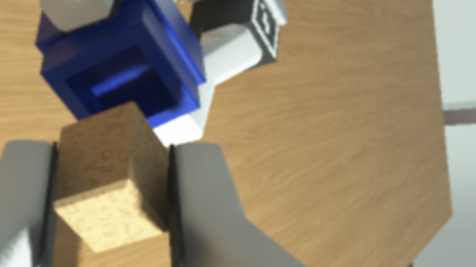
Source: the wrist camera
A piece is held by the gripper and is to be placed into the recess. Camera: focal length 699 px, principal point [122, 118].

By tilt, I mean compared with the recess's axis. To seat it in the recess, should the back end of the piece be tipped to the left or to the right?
right
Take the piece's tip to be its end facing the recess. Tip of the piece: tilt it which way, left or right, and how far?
2° to the left
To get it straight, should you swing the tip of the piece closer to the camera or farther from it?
farther
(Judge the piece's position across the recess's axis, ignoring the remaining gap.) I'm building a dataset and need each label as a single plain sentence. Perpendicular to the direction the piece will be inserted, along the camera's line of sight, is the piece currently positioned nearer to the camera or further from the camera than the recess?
It is positioned further from the camera.
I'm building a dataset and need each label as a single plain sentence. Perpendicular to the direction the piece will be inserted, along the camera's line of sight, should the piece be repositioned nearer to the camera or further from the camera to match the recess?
It should be repositioned nearer to the camera.
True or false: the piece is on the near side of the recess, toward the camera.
False
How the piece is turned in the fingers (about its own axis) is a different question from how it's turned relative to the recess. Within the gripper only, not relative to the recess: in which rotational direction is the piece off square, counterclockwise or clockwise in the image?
Counterclockwise
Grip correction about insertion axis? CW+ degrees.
+30°
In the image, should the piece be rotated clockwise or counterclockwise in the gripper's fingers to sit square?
clockwise
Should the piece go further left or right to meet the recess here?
right
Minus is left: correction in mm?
0.6 mm
